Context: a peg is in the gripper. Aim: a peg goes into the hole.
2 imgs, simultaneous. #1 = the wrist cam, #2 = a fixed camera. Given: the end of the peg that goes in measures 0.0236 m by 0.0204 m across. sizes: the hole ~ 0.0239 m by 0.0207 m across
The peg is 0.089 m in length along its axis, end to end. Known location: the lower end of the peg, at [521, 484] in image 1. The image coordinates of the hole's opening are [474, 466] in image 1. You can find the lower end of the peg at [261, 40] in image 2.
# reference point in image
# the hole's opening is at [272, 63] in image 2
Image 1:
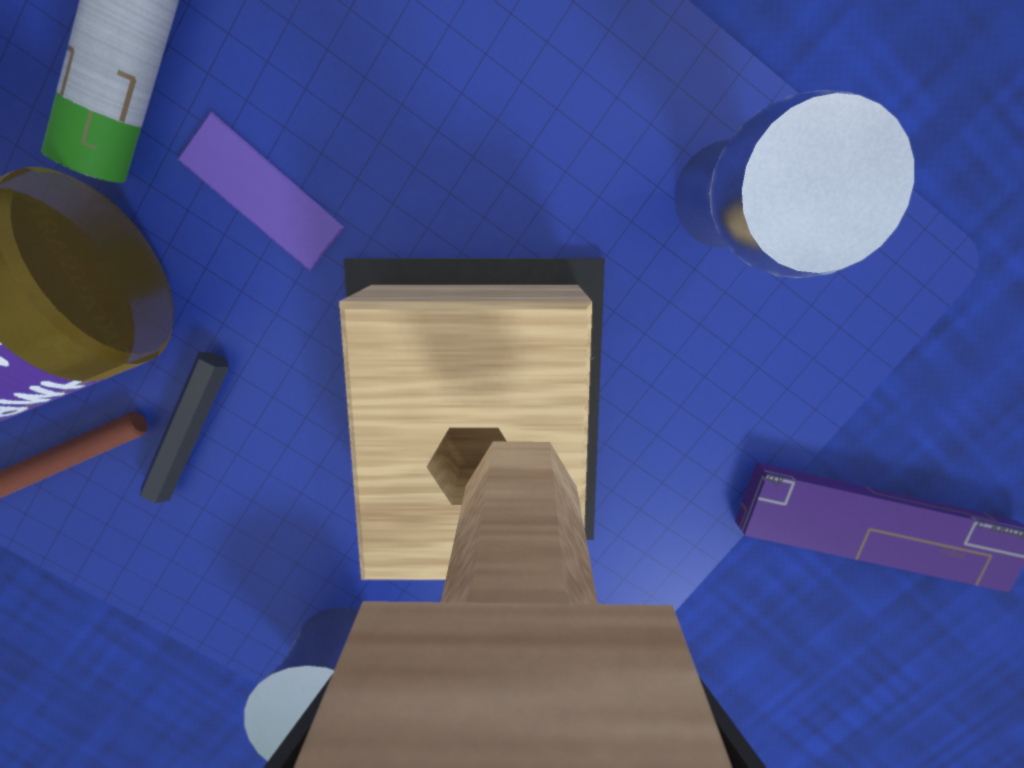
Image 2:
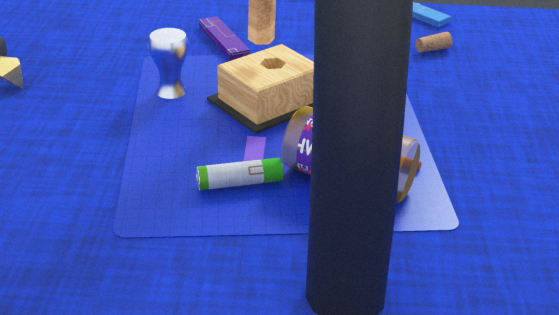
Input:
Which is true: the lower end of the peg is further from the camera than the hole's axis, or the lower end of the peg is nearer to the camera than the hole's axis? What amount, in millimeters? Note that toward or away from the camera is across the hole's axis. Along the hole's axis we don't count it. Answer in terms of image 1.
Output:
nearer, 5.5 mm
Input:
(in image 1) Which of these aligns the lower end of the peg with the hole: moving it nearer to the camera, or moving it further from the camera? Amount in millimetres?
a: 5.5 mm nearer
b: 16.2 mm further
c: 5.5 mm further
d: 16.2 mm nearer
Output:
c
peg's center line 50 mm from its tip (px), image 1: [518, 648]
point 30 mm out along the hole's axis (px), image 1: [464, 527]
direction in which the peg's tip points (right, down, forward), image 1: [0.02, -0.28, 0.96]
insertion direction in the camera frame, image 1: [0.00, -0.27, 0.96]
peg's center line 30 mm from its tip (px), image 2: [262, 8]
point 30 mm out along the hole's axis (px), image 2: [273, 32]
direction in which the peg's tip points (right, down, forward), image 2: [-0.04, 0.83, 0.56]
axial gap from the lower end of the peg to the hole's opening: 19.8 mm
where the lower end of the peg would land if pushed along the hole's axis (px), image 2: [260, 60]
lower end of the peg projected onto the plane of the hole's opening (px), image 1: [520, 449]
